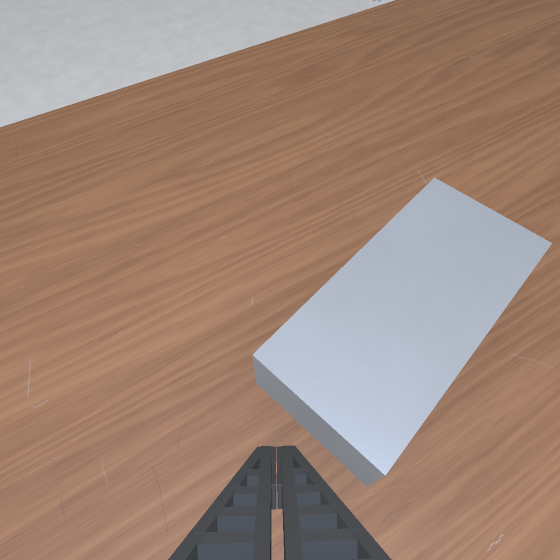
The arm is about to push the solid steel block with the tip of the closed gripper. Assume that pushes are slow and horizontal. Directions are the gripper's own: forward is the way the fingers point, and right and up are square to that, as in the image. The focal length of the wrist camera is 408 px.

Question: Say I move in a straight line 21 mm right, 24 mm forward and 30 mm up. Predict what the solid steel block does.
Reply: It slides, and turns clockwise by about 10° (seen from above).

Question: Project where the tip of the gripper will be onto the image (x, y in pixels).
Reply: (335, 336)

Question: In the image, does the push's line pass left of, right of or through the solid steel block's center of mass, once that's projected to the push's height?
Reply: Left of it
